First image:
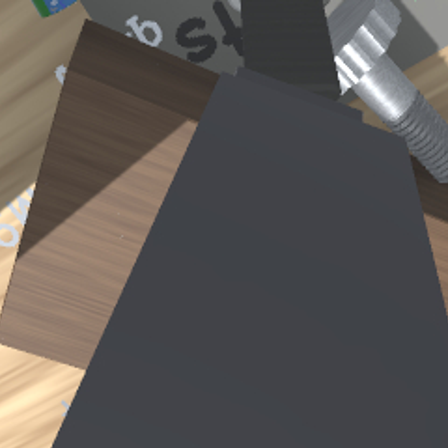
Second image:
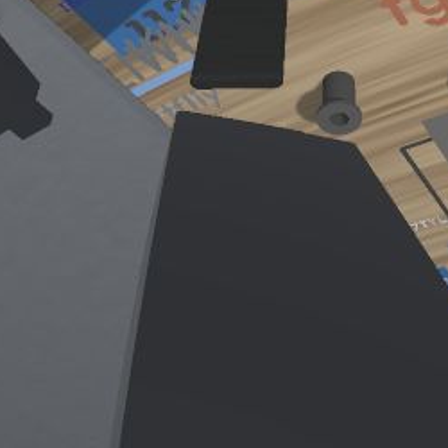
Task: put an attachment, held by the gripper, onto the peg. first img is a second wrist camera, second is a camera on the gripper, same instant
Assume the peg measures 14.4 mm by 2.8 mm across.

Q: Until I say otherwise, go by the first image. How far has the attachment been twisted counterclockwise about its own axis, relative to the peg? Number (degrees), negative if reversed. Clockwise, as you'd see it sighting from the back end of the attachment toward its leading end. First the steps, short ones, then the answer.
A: Across its leading end, its midline runs from (230, 85) to (354, 130)
Matched to the peg, that would run from (227, 103) to (359, 113)
So it's rolled about 18° clockwise
Answer: -18
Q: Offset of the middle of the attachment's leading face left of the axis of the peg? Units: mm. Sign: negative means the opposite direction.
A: 0.3
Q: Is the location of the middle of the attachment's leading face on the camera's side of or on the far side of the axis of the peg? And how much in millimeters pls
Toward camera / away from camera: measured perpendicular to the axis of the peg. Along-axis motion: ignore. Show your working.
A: The first image: leading end at (293, 108), peg at (293, 95)
The second image: leading end at (239, 139), peg at (236, 83)
Let g be the gap along the axis, d the offset away from the first image's camera, and s the offset to the right in the first image
s ≈ -0.3 mm
In the first image it looks 1.6 mm out along the axis: 0.47 g + 0.89 d = 1.6
In the second image it looks 8.2 mm out along the axis: 0.58 g - 0.77 d + 0.27 s = 8.2
Solving: g = 9.8 mm, d = -3.4 mm
Answer: Camera's side, 3.4 mm
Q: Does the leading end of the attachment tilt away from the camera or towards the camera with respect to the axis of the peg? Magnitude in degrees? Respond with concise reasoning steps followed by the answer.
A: Leading end at (293, 108)
50 mm back along its center line: (253, 393)
If it were straight, that would be at (325, 358)
The difference has a component of 29.8 px away from the camera
At about 6.78 px/mm, that's 29.8 / 6.78 = 4.4 mm
Its back end leans asin(4.4 / 50) = 5° that way, so its leading end points towards the camera
Answer: Towards, 5 deg
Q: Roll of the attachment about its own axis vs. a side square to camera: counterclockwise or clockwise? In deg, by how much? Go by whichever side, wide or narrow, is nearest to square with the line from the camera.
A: Clockwise, 14 deg
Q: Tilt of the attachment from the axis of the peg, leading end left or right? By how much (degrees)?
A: Right, 9 deg
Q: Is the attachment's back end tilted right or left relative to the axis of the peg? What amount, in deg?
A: Left, 9 deg
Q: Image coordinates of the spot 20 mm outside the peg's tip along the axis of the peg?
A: (303, 169)
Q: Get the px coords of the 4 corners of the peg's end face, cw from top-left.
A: (251, 91), (336, 90), (336, 99), (251, 100)
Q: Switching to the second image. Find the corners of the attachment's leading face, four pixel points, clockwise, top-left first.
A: (182, 109), (305, 131), (292, 168), (172, 149)
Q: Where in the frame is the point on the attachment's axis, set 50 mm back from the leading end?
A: (274, 390)
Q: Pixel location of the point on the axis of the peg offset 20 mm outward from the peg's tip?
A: (226, 166)
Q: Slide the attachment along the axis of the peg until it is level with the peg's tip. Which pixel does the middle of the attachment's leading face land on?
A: (243, 100)
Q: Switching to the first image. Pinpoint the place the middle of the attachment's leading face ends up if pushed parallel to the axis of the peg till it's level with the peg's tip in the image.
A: (288, 74)
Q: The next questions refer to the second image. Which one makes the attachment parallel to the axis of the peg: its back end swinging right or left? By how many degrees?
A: Left, 7 deg
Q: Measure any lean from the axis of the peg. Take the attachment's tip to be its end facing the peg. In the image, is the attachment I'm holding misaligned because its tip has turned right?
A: No
